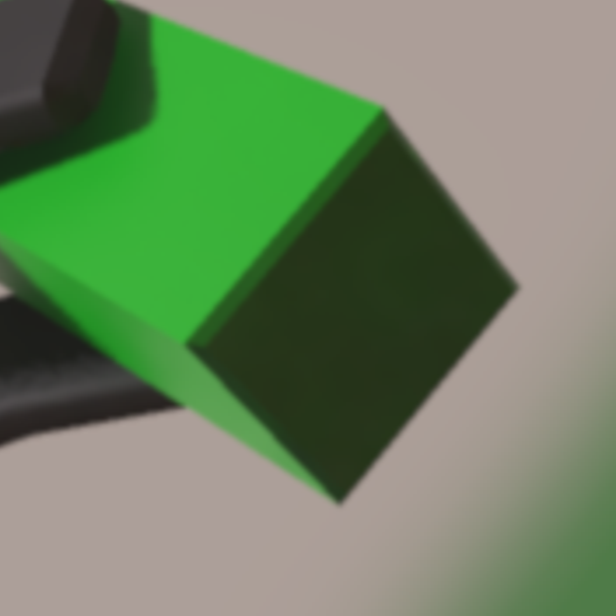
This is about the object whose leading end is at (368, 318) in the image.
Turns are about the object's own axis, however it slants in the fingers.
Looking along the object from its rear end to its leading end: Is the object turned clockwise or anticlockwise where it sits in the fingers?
Clockwise

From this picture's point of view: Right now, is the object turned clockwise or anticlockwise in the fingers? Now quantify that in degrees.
13 degrees anticlockwise

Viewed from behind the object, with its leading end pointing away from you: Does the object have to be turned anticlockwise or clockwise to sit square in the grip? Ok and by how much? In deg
13 degrees anticlockwise

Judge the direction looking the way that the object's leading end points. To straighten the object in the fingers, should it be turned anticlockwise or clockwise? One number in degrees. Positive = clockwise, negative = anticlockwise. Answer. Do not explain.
-13
